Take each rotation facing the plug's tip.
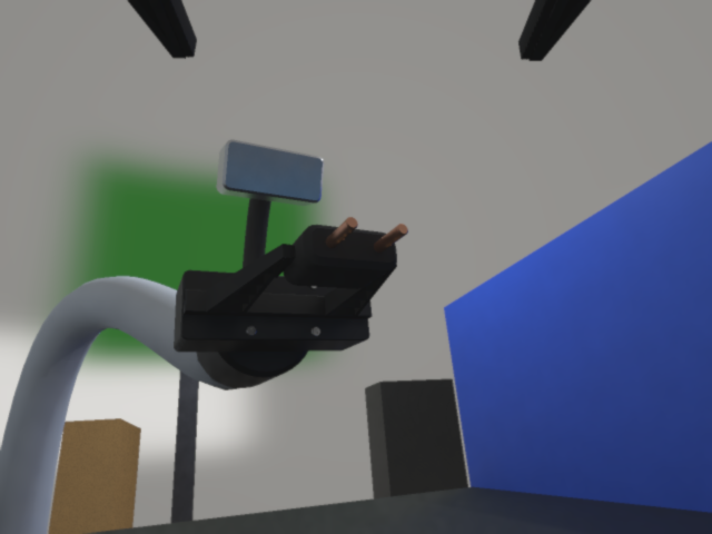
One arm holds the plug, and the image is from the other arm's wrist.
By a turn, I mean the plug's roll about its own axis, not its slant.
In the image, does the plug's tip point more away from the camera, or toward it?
toward
